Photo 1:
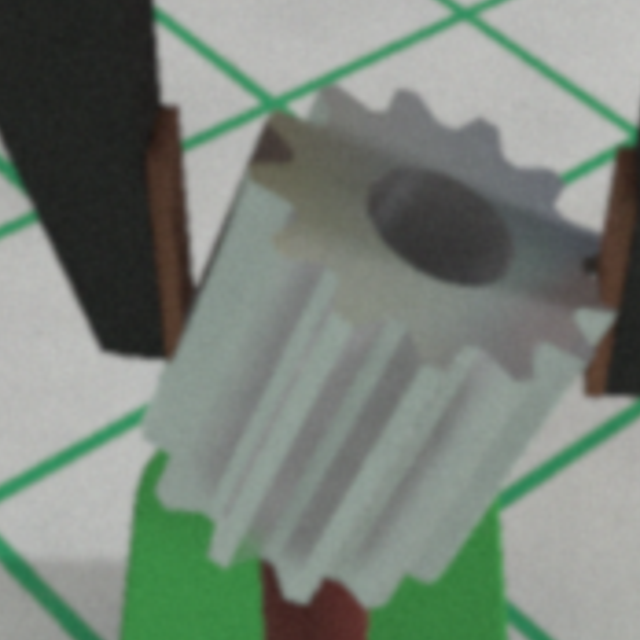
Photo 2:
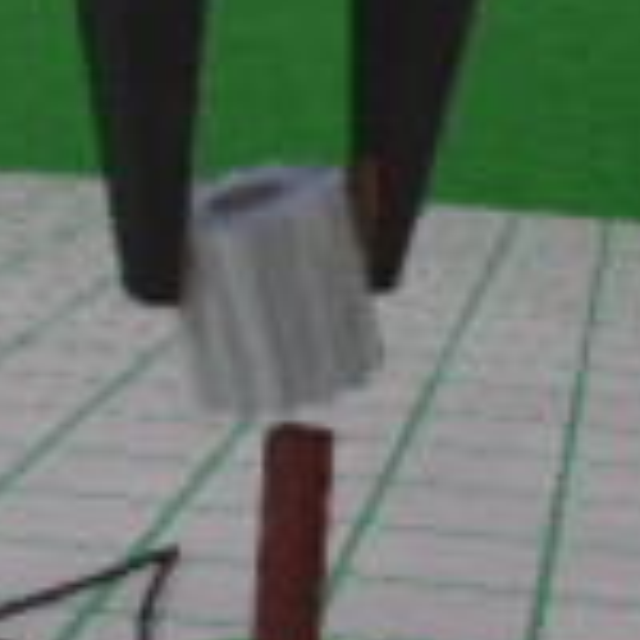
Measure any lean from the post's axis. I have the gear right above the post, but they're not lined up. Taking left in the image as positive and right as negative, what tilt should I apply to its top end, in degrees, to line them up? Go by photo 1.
19.7°
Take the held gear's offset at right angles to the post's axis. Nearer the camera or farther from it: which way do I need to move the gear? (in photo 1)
Farther from it.
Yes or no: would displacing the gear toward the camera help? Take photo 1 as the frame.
No
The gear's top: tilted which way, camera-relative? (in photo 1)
Toward the camera.
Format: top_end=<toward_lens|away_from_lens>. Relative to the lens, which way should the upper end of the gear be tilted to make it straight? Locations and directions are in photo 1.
top_end=away_from_lens
